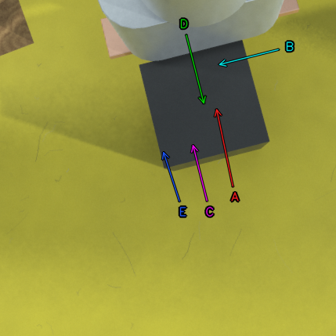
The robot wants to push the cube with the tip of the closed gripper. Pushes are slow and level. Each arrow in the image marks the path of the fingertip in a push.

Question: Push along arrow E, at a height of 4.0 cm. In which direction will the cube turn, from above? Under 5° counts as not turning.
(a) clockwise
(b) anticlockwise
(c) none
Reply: a

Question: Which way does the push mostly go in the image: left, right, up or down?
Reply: up

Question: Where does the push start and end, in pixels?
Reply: From [179, 201] to [163, 152]
